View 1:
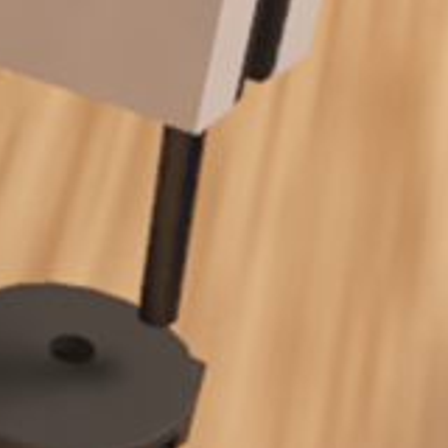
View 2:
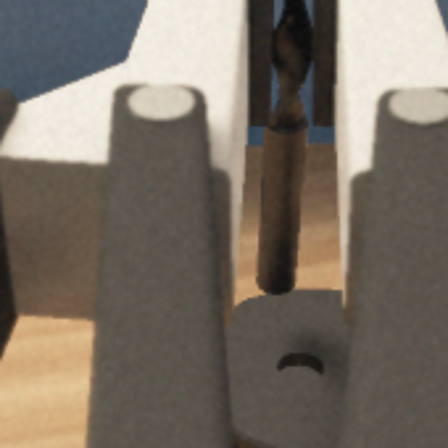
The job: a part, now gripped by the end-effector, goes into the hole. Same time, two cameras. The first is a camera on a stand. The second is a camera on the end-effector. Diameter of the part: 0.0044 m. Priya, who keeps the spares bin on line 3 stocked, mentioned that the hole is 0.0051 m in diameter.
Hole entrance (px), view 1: (72, 348)
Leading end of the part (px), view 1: (157, 319)
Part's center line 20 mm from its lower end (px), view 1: (181, 153)
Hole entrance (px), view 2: (300, 367)
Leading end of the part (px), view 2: (275, 284)
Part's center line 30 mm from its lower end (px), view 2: (289, 72)
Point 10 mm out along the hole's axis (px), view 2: (308, 301)
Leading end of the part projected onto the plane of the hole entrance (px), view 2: (271, 323)
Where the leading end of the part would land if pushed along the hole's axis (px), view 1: (147, 363)

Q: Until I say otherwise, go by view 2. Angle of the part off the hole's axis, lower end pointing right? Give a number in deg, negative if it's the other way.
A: +1

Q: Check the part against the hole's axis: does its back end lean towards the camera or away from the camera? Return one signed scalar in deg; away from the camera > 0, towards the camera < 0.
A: -5

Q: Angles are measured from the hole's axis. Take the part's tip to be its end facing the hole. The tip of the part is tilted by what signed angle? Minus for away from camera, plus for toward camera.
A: -5°

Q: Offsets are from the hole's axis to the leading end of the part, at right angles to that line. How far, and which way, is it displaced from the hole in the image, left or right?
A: 3.8 mm left

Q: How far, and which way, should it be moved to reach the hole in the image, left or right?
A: 3.8 mm right

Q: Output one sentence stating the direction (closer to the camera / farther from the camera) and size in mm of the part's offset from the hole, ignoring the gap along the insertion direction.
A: The part is 7.2 mm farther from the camera.

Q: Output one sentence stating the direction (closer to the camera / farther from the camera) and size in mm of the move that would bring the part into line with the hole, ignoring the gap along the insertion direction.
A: Move it 7.2 mm closer to the camera.

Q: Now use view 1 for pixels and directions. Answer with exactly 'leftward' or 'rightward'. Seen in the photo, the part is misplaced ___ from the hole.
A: rightward

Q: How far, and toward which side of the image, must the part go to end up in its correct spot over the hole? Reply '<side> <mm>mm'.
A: left 8.1mm
